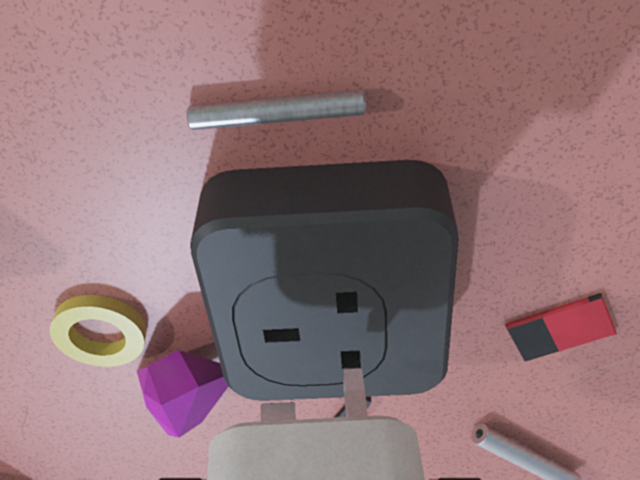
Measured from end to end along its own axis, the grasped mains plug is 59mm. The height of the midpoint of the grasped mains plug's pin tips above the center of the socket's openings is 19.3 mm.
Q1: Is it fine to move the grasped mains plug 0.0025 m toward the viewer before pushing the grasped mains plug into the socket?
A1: Not yet. Swing the grasped mains plug's back end 3° to the left, pivoting on its tip. Turn it 4° anticlockwise, as seen from its back end. Then make that move, and push it straight in.
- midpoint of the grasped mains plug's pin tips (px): (310, 404)
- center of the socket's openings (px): (311, 334)
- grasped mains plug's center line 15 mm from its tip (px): (313, 464)
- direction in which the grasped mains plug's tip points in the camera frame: [-0.06, -0.70, 0.72]
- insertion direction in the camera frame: [0.00, -0.67, 0.74]
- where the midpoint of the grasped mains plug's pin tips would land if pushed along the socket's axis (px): (311, 340)
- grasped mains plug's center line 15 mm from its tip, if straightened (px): (309, 462)
